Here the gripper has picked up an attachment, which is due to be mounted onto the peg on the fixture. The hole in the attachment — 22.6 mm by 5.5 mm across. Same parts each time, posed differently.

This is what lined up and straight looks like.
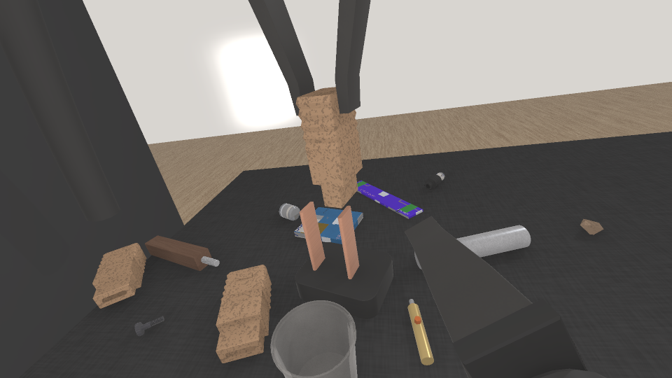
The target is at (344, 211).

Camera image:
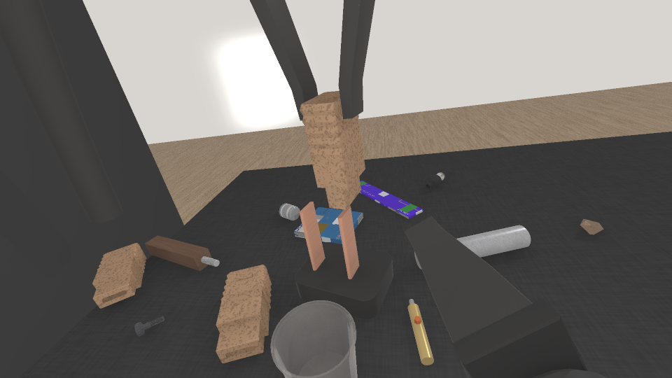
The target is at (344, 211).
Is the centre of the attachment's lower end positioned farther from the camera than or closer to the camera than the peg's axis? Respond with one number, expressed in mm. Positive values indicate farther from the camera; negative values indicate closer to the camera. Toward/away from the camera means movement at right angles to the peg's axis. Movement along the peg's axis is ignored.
5.1
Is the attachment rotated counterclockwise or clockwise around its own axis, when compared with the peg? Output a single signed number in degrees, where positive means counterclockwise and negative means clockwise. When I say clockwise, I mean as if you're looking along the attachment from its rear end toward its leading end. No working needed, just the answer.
0
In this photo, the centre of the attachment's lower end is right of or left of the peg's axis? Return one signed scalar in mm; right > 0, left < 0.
3.0
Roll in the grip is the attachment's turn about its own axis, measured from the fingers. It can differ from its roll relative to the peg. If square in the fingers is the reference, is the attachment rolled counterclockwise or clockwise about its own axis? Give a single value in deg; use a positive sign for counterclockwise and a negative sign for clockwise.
0
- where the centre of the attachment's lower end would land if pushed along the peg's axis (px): (347, 208)
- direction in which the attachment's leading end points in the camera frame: [0.16, 0.87, 0.47]

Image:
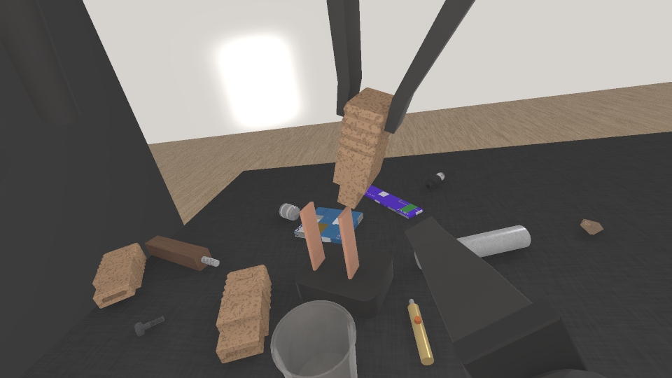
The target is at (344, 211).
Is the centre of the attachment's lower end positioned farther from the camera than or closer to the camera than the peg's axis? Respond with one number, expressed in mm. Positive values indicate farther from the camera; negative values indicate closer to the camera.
8.4
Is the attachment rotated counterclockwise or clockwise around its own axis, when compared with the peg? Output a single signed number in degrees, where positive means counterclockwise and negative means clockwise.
0
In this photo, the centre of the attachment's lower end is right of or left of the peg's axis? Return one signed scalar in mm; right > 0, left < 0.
9.9
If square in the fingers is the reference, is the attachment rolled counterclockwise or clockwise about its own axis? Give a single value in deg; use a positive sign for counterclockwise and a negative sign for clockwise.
0
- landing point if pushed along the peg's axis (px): (354, 205)
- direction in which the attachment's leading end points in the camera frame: [-0.12, 0.75, 0.64]

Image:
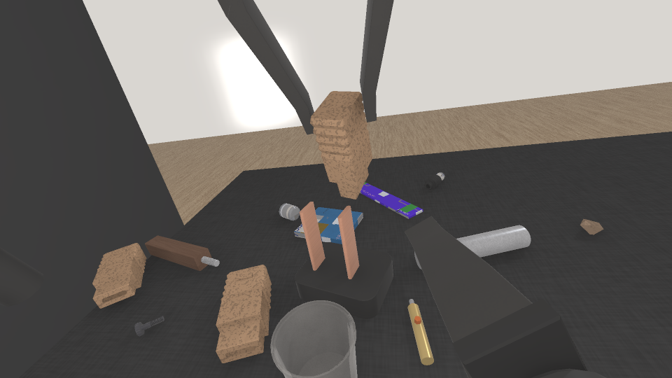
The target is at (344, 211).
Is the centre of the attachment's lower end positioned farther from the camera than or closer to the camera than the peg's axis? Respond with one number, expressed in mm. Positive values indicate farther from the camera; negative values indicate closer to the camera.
31.2
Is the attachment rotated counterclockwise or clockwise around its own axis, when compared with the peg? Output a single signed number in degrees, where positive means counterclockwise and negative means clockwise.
-2
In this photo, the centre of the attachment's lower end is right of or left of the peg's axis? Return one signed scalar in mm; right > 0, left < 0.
12.8
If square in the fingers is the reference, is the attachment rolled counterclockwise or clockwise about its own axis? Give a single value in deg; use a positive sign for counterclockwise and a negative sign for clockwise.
-27
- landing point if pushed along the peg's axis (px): (356, 193)
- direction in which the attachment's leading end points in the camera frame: [0.21, 0.68, 0.71]

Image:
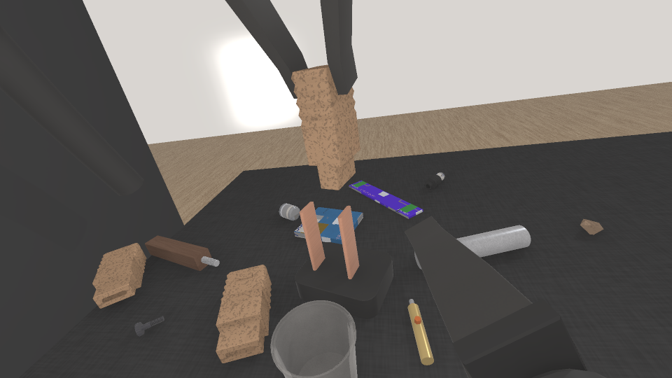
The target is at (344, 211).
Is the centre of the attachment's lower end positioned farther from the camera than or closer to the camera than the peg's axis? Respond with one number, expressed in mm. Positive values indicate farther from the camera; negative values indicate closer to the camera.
-0.2
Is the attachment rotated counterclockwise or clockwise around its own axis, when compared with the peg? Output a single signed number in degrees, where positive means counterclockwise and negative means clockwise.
0
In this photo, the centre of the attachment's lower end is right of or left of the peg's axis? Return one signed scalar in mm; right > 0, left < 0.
-0.1
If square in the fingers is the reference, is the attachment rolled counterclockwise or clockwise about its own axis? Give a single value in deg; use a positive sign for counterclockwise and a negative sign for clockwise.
0
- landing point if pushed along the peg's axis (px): (344, 211)
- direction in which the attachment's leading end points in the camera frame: [0.14, 0.89, 0.43]

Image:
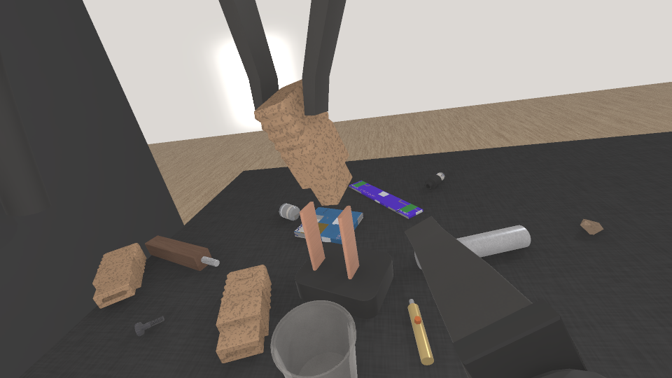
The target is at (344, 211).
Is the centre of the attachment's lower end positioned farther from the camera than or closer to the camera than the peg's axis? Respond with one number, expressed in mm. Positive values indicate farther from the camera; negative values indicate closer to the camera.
-4.8
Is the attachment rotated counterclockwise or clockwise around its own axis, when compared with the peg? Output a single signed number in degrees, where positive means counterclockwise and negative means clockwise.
0
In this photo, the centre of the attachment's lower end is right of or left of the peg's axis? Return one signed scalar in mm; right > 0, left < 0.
-2.7
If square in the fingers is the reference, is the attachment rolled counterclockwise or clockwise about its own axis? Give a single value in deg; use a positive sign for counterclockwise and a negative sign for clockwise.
-1
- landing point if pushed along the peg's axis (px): (341, 215)
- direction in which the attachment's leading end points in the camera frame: [0.43, 0.74, 0.51]

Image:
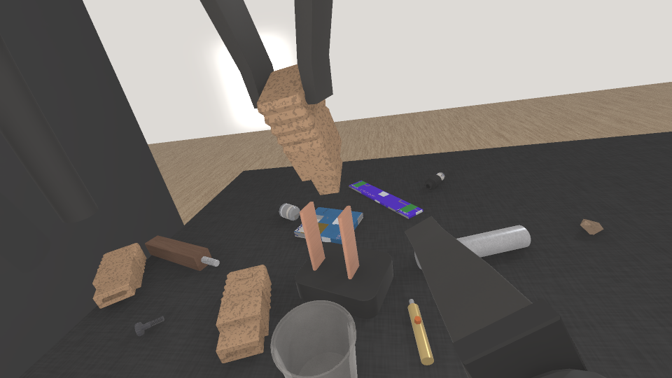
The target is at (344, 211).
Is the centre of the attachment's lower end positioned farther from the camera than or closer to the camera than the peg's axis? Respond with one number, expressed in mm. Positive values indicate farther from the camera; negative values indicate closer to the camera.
-2.2
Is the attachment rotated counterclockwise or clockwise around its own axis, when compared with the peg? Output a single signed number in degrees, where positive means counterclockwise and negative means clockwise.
16
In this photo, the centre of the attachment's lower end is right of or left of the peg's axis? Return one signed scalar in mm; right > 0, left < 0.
-5.7
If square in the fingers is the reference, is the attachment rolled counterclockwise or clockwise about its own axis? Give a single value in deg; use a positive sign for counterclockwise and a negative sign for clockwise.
16
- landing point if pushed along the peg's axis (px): (337, 214)
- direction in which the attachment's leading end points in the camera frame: [0.32, 0.63, 0.71]

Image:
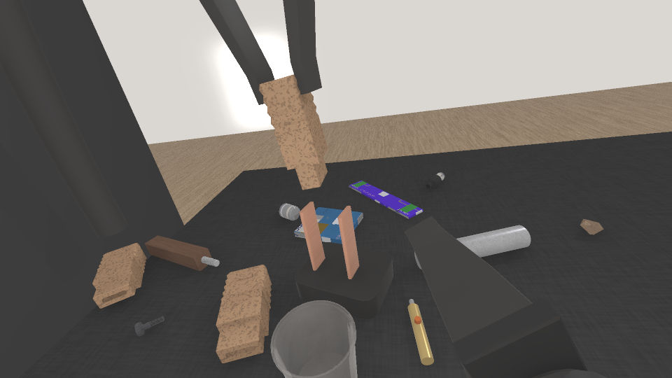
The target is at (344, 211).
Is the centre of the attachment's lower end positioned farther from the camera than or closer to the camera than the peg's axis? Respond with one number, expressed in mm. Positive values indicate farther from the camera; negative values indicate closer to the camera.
15.5
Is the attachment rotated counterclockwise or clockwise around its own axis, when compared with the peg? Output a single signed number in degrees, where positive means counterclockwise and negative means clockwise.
18
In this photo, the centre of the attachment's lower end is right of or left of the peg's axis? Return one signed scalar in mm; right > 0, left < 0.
-19.2
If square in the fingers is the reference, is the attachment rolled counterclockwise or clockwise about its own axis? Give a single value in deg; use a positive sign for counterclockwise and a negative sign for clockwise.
18
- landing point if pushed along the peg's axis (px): (320, 207)
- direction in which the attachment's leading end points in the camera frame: [0.25, 0.89, 0.39]
